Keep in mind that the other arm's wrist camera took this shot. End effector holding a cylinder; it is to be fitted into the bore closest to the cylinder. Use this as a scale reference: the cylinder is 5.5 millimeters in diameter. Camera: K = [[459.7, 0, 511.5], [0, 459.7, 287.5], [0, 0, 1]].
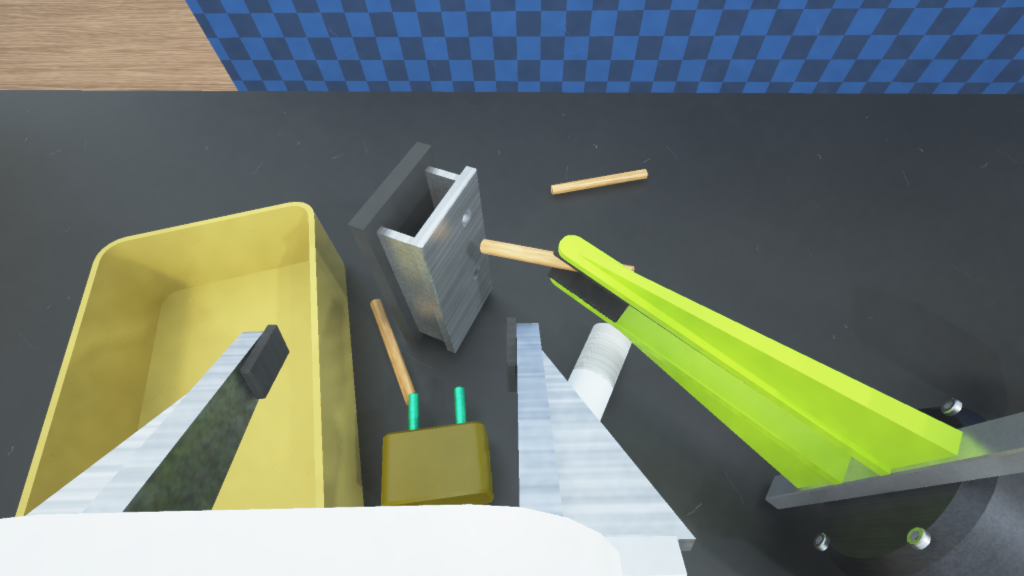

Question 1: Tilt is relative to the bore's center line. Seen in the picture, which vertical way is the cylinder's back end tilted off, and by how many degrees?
Up, 7°
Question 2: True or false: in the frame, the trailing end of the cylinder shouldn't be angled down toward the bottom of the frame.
False
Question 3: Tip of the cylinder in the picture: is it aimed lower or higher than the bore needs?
lower
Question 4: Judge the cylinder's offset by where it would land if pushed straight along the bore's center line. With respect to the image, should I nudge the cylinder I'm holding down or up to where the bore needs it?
up
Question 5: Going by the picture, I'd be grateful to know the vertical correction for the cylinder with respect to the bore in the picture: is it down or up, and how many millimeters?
Up, 8.2 mm
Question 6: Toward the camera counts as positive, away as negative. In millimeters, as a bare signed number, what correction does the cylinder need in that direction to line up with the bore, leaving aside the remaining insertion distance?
4.7
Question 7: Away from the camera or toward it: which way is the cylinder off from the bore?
away
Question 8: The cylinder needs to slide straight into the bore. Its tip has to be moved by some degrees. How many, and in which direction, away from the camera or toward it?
10 degrees, toward the camera.
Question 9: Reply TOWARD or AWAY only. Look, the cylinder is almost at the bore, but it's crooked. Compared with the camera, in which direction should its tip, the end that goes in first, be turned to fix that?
TOWARD
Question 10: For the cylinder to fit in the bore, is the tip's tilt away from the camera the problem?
Yes
